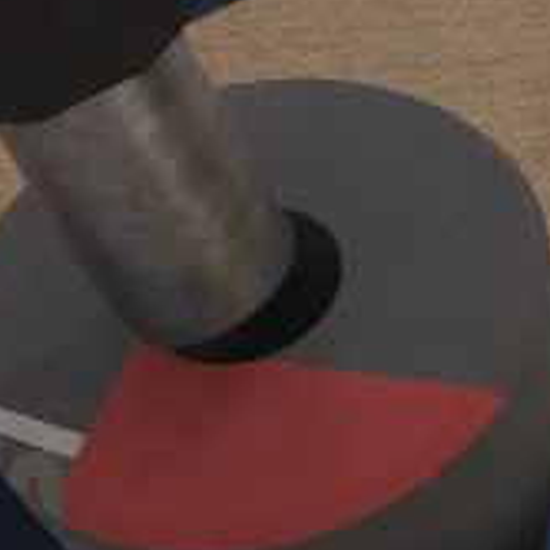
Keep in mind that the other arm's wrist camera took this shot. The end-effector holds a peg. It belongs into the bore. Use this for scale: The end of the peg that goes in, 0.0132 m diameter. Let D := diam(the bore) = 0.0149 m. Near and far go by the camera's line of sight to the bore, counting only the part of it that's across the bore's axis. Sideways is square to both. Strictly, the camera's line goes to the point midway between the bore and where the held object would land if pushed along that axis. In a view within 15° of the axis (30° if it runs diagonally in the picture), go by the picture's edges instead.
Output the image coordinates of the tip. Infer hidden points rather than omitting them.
[212, 282]
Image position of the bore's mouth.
[237, 279]
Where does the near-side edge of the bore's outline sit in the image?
[275, 352]
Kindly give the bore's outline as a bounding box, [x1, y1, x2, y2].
[137, 205, 342, 364]
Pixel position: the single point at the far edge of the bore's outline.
[207, 215]
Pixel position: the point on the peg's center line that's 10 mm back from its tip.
[132, 156]
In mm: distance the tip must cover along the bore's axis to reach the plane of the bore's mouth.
2 mm
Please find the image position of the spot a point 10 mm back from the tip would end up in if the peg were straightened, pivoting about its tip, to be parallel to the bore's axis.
[158, 161]
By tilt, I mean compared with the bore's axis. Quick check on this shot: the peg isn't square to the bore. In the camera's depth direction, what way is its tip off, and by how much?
Toward the camera, 10.2°
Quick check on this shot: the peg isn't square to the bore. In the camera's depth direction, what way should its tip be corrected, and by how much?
Away from the camera, 10.2°
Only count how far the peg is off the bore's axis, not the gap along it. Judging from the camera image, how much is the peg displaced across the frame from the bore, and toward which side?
2 mm toward the left
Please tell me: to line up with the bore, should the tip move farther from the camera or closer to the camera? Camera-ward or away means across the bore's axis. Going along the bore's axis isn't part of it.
Farther
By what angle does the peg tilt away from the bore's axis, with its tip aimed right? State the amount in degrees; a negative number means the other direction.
8.2
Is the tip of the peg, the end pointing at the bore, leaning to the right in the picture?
Yes
